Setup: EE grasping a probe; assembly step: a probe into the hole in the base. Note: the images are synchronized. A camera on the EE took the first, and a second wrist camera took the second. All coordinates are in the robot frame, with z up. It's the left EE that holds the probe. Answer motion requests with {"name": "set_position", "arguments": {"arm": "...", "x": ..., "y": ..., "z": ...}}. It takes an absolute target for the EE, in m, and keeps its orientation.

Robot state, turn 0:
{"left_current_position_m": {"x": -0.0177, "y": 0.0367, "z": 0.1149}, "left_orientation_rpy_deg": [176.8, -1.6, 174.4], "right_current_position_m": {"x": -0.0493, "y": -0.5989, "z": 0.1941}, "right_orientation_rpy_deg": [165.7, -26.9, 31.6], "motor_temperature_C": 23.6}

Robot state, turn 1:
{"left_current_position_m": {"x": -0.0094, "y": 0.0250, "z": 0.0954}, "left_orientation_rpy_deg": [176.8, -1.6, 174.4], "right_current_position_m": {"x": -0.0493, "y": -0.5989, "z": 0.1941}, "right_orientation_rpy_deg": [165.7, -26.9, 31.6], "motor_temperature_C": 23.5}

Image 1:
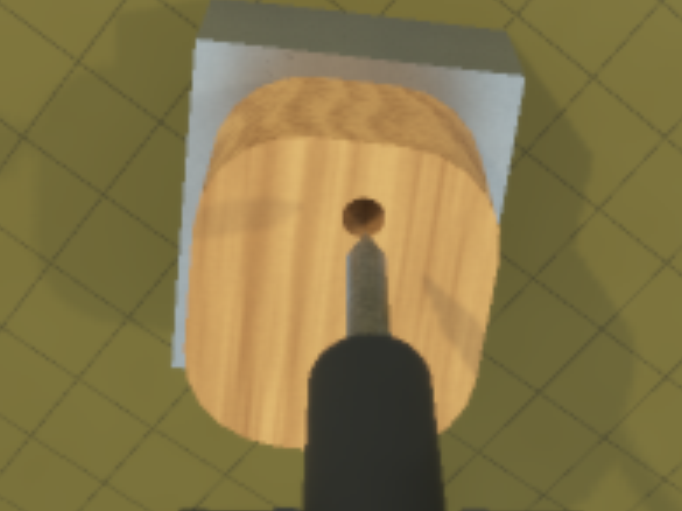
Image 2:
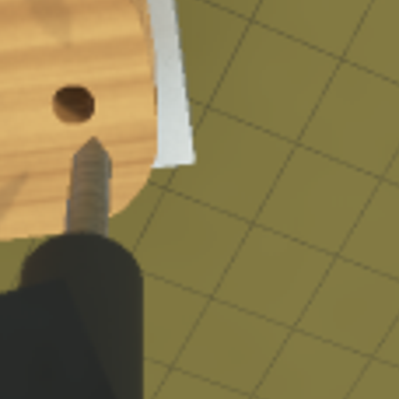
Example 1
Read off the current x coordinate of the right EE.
-0.0493
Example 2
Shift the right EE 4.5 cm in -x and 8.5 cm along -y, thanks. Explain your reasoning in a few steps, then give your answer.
Now at {"x": -0.0493, "y": -0.5989, "z": 0.1941}
Move by {"x": -0.0450, "y": -0.0850, "z": 0.0000}
x: -0.0493 - 0.0450 = -0.0943
y: -0.5989 - 0.0850 = -0.6839
z: 0.1941 + 0.0000 = 0.1941
So: {"name": "set_position", "arguments": {"arm": "right", "x": -0.0943, "y": -0.6839, "z": 0.1941}}
